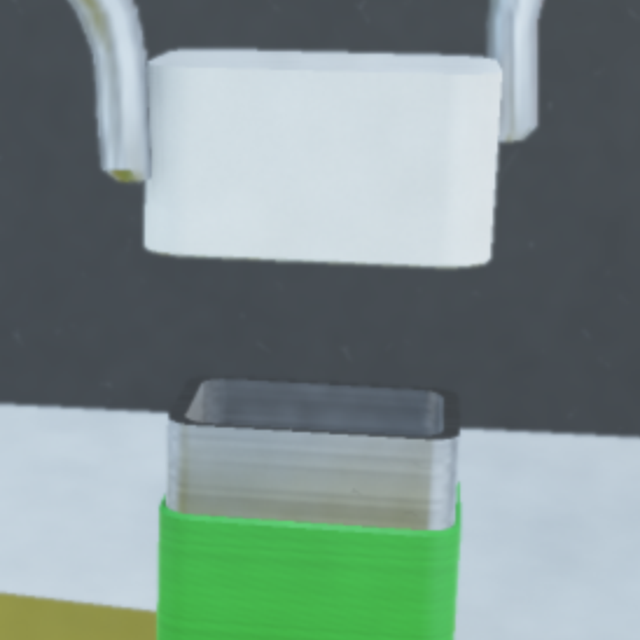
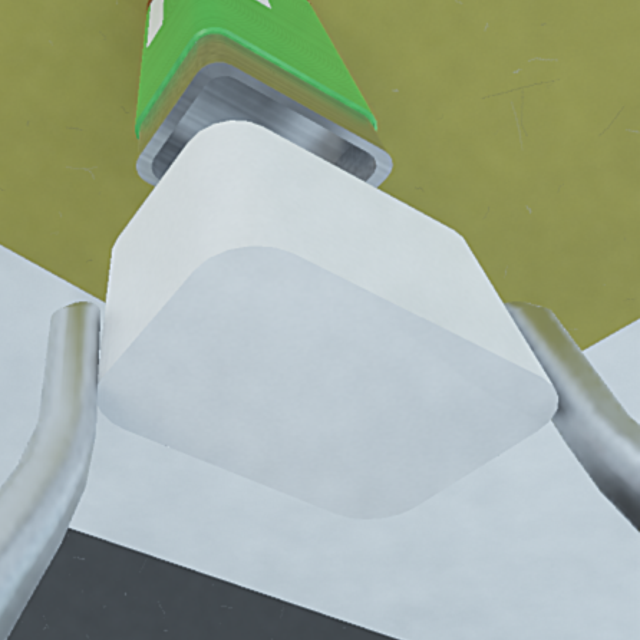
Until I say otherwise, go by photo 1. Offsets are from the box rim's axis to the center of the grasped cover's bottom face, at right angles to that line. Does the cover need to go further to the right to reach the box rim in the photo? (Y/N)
Y

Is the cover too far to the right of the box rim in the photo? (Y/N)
N

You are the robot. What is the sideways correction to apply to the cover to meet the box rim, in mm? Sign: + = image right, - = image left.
+0.7 mm
